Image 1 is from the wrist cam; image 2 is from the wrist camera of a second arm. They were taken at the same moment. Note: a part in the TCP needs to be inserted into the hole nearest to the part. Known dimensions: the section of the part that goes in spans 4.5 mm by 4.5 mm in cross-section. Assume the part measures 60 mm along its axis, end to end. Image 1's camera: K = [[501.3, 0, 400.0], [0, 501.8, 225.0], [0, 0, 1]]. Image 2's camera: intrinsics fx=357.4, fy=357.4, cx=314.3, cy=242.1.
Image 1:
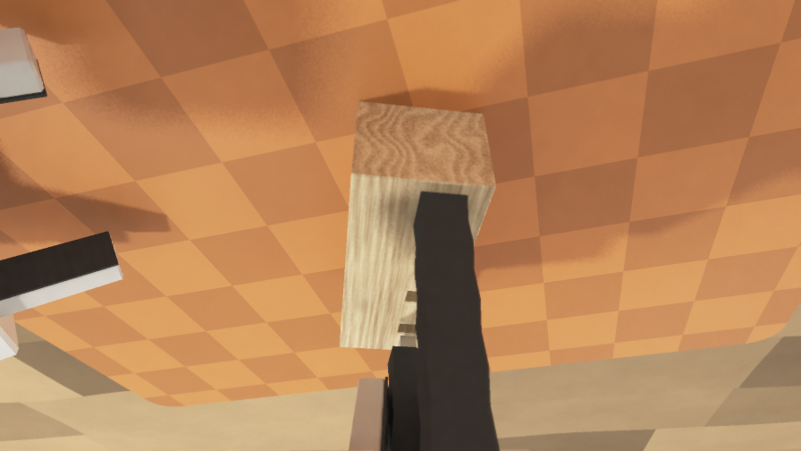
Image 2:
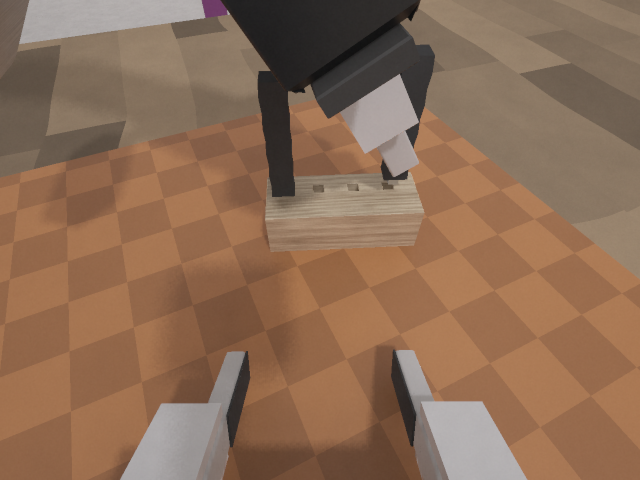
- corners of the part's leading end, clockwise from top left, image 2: (386, 178), (395, 178), (397, 184), (388, 184)
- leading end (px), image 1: (407, 339)
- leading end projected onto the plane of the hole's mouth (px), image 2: (391, 185)

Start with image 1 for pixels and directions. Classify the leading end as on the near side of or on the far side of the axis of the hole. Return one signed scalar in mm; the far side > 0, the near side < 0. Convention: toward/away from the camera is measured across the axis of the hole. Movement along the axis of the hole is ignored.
1.8
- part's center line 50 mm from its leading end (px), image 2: (412, 77)
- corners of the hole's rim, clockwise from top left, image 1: (399, 324), (417, 325), (415, 334), (397, 332)

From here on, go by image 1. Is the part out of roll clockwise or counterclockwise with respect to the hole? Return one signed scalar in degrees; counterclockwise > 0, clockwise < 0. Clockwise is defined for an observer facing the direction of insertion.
-1

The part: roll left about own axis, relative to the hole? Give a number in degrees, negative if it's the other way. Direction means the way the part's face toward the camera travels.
-1
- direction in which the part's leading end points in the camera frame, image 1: [0.00, -0.76, 0.65]

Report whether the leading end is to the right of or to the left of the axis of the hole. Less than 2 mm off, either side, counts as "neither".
neither
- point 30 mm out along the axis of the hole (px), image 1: (408, 439)

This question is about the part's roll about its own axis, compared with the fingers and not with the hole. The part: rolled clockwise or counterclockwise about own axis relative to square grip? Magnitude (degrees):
clockwise, 9°
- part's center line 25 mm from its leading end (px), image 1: (408, 430)
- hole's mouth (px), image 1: (407, 329)
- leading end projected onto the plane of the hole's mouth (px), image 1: (406, 332)
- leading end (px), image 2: (392, 181)
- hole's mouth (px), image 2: (387, 185)

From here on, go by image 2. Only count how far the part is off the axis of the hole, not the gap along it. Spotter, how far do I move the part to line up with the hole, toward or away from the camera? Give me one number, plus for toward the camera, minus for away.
+0.6 mm

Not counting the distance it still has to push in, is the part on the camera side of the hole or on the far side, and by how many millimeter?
On the far side, 0.6 mm.
